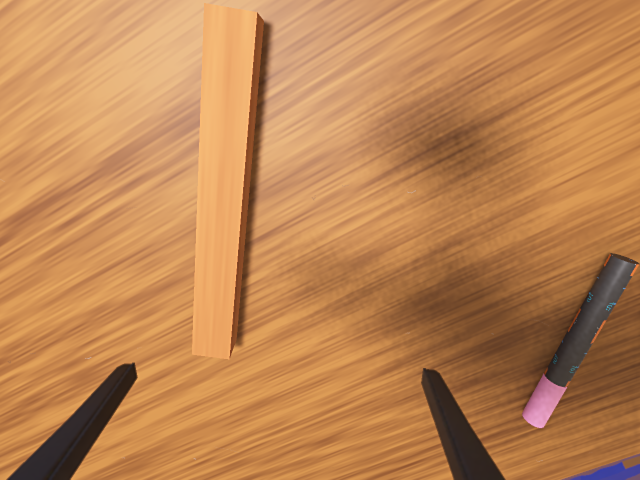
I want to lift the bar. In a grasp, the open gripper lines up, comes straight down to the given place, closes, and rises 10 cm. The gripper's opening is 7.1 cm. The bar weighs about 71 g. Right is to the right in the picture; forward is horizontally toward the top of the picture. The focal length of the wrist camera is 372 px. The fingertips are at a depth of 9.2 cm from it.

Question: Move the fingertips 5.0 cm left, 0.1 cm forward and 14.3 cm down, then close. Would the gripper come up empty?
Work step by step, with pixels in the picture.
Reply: Open fingertips: [164, 206] and [281, 208]
Their height above the table: 1.1 cm
Way in: clear.
The fingers overlap it by 1.1 cm from their tips.
Width at the pads: 2.5 cm
Once gripped, the pads press on it about 10° from head-on.
Weight: about 71 g
Center of mass: [223, 207], 0.0 cm horizontally from the middle of where it's gripped
The pads can hold that.
Answer: No
